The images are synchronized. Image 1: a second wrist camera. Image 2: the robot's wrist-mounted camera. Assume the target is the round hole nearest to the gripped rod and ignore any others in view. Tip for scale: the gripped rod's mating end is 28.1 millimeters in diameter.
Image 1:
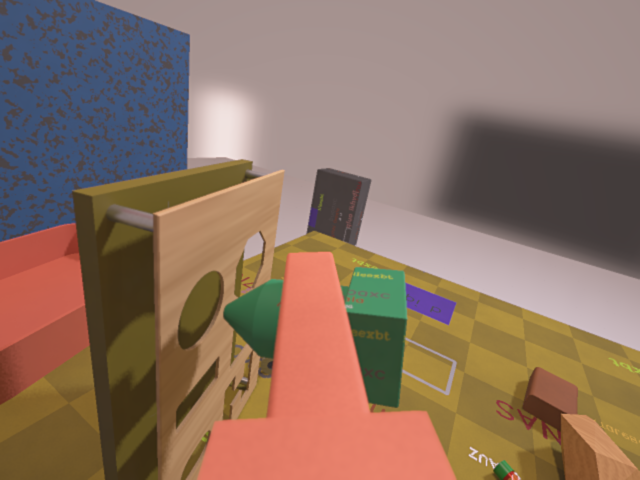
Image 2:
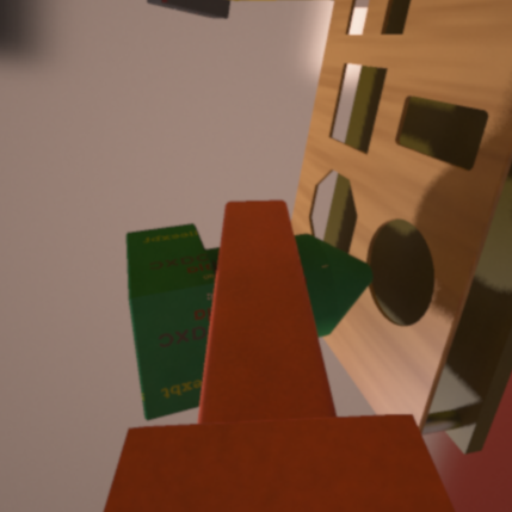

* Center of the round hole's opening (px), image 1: (203, 309)
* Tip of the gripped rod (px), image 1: (226, 311)
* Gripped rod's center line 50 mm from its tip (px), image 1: (358, 328)
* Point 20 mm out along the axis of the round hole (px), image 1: (251, 324)
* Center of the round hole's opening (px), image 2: (396, 271)
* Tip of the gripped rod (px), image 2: (367, 272)
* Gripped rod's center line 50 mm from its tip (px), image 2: (194, 307)
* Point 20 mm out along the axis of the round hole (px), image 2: (337, 272)
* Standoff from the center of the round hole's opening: 9.0 mm
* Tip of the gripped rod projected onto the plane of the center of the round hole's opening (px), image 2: (392, 272)
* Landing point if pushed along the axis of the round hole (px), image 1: (205, 305)
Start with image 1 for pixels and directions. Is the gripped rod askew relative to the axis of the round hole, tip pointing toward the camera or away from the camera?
Away
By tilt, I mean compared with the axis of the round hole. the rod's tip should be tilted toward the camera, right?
yes
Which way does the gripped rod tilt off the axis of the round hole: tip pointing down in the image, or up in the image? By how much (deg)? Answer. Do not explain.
Down, 8.7°
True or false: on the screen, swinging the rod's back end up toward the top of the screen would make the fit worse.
True
